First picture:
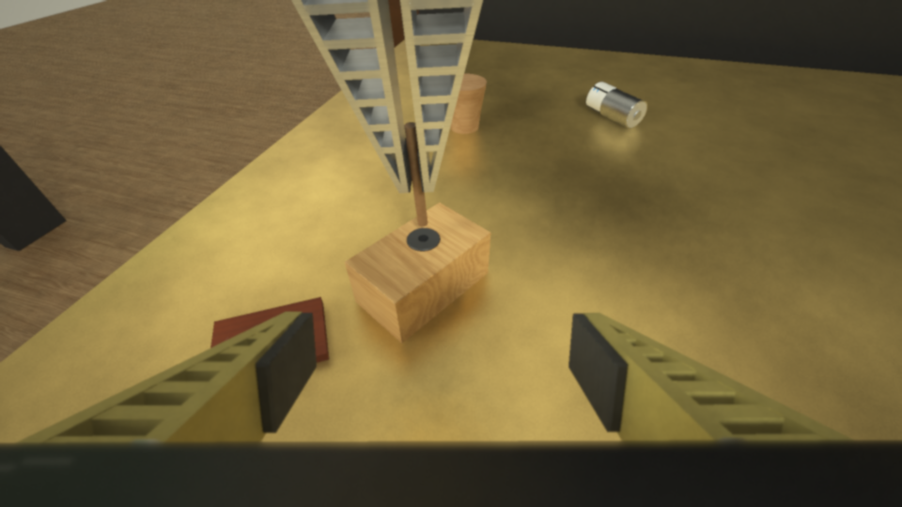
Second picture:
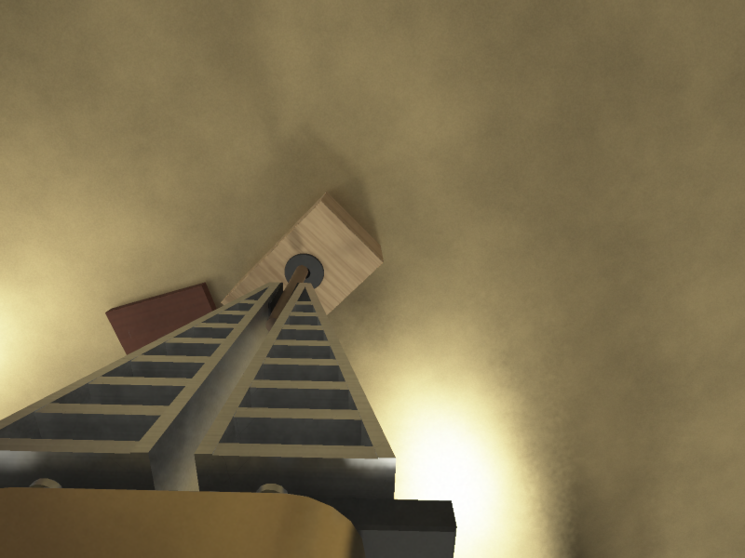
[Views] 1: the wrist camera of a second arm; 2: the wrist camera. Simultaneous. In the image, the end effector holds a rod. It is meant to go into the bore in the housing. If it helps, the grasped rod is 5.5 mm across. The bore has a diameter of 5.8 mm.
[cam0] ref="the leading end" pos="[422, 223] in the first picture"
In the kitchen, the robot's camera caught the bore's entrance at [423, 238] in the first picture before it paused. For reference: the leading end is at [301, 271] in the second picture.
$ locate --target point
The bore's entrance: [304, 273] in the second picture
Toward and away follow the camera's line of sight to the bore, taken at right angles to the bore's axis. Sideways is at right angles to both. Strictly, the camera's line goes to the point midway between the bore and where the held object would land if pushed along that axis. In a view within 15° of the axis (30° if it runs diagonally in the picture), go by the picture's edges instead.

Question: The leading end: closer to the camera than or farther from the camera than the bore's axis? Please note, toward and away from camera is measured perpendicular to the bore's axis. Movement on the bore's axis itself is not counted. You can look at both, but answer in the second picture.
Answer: closer

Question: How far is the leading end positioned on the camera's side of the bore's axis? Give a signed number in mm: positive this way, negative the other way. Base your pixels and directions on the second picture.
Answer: 3.1

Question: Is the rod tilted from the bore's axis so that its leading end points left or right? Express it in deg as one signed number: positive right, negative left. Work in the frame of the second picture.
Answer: 1

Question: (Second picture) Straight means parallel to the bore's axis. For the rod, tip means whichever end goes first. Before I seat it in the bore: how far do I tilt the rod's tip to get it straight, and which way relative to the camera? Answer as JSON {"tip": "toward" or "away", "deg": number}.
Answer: {"tip": "away", "deg": 2}

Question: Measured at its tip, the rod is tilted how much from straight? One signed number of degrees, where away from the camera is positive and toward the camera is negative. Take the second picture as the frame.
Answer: -2°

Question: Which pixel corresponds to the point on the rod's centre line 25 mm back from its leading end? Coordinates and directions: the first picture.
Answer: [417, 184]

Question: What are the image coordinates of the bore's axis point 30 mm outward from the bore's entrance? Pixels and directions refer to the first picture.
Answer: [419, 192]

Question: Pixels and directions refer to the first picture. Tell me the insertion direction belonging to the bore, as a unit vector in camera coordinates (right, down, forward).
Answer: [0.01, 0.72, 0.70]

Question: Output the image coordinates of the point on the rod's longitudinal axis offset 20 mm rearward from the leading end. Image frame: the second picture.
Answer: [293, 286]

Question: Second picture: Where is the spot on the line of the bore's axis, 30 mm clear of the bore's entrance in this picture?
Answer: [294, 295]

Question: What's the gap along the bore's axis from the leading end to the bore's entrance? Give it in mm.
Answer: 7.7 mm

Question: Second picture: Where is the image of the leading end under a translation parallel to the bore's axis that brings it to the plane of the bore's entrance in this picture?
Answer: [304, 266]

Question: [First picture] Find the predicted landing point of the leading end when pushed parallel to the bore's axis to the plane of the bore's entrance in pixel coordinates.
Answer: [423, 234]
